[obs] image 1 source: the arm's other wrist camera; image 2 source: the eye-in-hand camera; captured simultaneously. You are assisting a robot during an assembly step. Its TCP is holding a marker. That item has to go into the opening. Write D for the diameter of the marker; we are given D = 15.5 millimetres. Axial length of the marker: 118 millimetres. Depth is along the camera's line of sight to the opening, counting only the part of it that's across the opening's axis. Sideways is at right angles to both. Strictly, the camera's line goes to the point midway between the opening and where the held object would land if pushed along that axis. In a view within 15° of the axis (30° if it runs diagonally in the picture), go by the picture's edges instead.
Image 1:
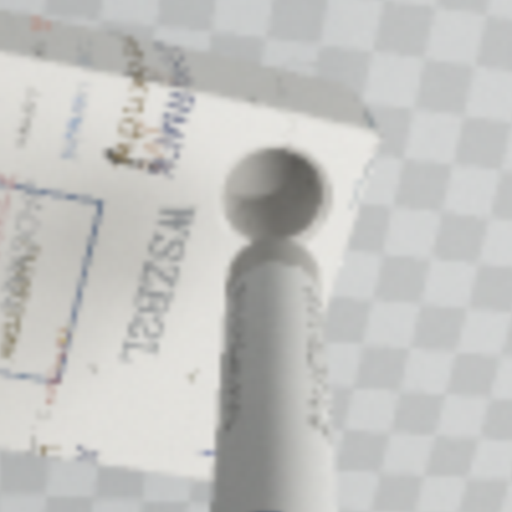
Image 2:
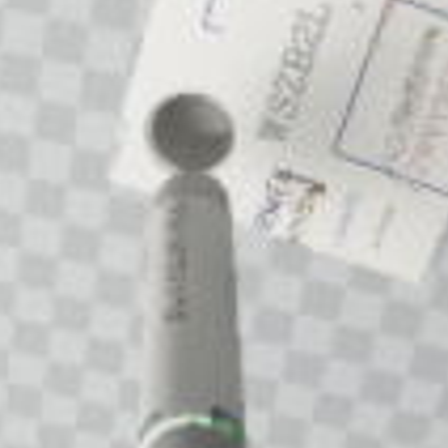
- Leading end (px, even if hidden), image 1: (273, 277)
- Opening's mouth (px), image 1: (273, 199)
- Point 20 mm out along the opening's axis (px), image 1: (292, 241)
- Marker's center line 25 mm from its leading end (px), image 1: (273, 347)
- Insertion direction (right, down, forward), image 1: [-0.15, -0.53, 0.83]
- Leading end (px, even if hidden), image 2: (192, 204)
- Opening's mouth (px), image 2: (192, 135)
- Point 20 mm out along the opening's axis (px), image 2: (176, 169)
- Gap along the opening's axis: 35.8 mm
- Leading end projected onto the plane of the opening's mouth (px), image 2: (217, 140)
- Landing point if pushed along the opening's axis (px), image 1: (242, 198)

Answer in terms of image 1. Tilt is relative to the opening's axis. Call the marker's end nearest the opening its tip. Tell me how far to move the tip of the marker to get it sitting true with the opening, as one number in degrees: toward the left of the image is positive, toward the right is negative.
8.6°

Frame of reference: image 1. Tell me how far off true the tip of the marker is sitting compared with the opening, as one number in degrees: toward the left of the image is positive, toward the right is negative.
-8.6°

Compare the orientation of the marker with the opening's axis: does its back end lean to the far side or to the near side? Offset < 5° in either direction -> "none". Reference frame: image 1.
none

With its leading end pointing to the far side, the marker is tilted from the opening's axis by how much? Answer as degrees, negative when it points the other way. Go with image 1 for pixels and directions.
3.8

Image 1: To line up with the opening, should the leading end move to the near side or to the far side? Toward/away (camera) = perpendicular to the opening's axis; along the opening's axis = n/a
Far side

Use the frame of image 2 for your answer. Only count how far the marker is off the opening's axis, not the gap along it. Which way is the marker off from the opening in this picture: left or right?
right

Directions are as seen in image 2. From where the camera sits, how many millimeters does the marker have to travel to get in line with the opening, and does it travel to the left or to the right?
5.7 mm, to the left

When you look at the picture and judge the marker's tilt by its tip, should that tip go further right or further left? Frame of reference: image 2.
The tip should go further right.
